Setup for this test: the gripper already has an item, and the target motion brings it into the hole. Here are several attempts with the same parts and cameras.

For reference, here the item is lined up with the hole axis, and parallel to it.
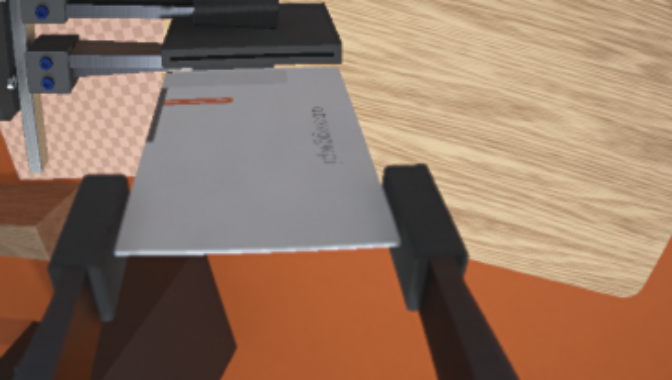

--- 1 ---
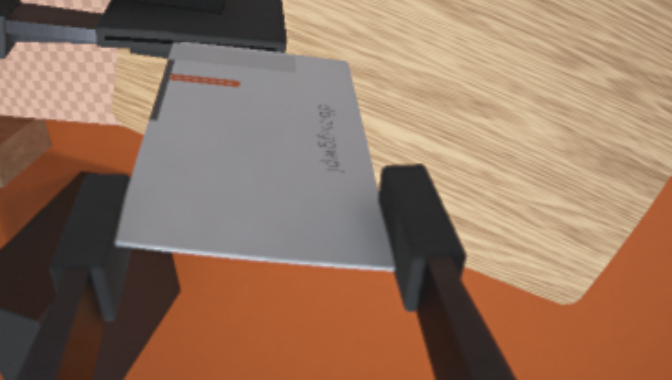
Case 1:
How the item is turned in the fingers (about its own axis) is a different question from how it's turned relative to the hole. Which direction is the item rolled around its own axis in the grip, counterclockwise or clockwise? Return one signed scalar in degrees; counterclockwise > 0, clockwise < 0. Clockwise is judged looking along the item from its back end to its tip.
-8
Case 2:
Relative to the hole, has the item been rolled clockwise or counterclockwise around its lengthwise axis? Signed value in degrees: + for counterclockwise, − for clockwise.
-1
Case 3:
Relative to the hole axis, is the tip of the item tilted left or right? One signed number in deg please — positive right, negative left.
2
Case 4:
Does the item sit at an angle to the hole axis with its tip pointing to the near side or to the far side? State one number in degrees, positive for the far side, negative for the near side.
0
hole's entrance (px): (189, 43)
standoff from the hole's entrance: 3.7 mm

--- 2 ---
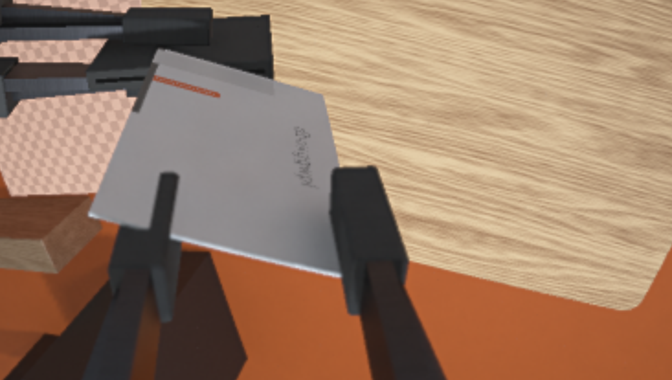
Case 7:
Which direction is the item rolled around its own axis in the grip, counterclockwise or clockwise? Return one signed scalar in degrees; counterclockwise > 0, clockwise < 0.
-19
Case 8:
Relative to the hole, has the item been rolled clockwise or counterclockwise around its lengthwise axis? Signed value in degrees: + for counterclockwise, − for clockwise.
-20
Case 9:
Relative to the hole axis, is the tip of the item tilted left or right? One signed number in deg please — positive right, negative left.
0
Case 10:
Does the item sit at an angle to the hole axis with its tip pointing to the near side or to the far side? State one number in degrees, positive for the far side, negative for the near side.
0
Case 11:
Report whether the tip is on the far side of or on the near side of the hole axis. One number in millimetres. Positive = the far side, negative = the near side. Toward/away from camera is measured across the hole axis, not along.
-5.2
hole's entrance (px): (178, 75)
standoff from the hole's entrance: 0.3 mm

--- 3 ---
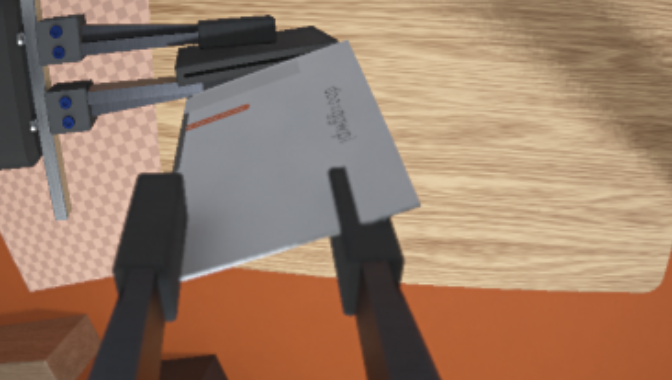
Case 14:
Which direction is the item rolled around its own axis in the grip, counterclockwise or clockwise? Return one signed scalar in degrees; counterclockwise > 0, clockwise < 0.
20
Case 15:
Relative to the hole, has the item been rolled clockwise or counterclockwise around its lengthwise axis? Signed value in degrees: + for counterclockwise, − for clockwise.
13
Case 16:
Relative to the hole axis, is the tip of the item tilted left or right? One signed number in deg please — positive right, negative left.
5
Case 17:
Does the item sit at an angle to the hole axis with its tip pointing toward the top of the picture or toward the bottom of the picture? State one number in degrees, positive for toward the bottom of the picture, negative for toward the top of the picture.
-12
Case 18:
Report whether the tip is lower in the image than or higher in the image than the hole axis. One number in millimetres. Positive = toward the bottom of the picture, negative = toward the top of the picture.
-2.9
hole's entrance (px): (258, 63)
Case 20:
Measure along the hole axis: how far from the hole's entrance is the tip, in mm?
Unclear from nearly end-on: about 10 to 32 mm. A look from the side would settle it.
